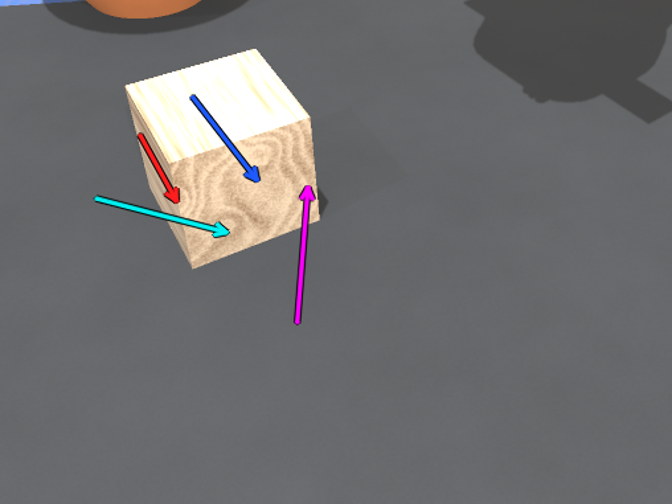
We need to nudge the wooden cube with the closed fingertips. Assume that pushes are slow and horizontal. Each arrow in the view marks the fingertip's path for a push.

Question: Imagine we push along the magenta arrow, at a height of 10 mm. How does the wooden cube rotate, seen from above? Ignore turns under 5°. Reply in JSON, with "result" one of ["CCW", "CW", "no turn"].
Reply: {"result": "CCW"}
